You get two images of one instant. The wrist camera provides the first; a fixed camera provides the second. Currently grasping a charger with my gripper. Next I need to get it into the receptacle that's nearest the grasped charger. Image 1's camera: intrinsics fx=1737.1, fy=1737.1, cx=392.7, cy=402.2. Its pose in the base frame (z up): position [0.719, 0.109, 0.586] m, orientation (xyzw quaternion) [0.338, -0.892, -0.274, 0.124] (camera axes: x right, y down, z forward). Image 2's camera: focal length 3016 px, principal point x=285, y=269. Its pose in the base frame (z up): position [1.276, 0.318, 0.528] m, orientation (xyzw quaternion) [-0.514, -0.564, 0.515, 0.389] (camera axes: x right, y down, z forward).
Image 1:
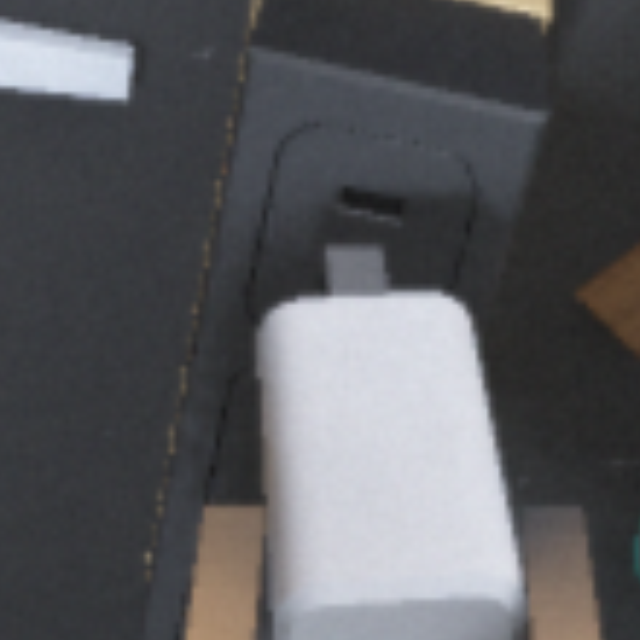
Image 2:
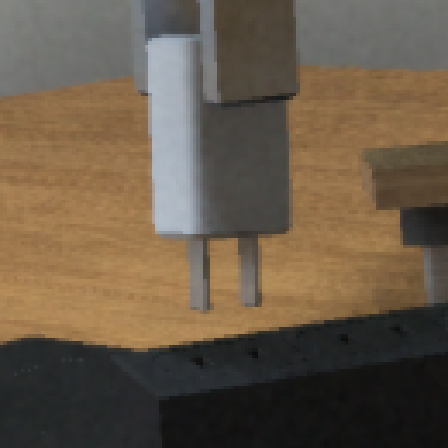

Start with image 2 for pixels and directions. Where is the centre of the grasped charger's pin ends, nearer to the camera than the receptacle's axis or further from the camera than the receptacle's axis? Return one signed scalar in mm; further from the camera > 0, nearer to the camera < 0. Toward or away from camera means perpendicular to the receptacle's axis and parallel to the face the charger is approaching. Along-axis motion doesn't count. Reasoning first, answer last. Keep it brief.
Image 2: tip at x=226, y=308, receptacle at x=229, y=357
Image 1: tip at x=354, y=295, receptacle at x=359, y=249
Let g be the gap along the axis, d the offset away from image 2's camera, and s the offset to the right in image 2
s ≈ -0.1 mm
In image 2 it looks 10.7 mm out along the axis: 0.96 g + 0.27 d = 10.7
In image 1 it looks 0.1 mm across the axis (right is positive): 0.92 d - 0.4 s = 0.1
Solving: g = 11.1 mm, d = 0.1 mm
Answer: 0.1

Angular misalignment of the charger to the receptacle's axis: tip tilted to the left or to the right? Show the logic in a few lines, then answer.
Tip at x=226, y=308
30 mm back along its center line: x=220, y=170
If it were straight, that would be at x=216, y=173
The difference has a component of 4.2 px to the right
At about 4.65 px/mm, that's 4.2 / 4.65 = 0.9 mm
Its rear end leans asin(0.9 / 30) = 2° that way, so its tip points to the left
Answer: left

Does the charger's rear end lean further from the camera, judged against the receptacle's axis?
yes

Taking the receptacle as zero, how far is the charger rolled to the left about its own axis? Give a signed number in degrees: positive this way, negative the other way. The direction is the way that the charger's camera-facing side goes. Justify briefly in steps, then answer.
Across its tip, its midline runs from x=197, y=311 to x=253, y=306
Matched to the receptacle, that would run from x=194, y=310 to x=257, y=306
So it's rolled about 13° to the right
Answer: -13
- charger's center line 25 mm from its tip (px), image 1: x=371, y=437
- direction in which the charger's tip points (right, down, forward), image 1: [-0.09, -0.65, 0.76]
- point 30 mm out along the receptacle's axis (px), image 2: x=220, y=223
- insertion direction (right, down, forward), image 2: [0.06, 0.97, 0.25]
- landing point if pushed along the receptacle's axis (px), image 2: x=229, y=357
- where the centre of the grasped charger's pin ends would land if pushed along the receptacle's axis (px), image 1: x=360, y=249

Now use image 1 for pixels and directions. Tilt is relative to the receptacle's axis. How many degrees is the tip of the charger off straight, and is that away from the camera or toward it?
6°, toward the camera

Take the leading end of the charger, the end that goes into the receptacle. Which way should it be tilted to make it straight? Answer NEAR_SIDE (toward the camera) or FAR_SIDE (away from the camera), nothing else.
FAR_SIDE
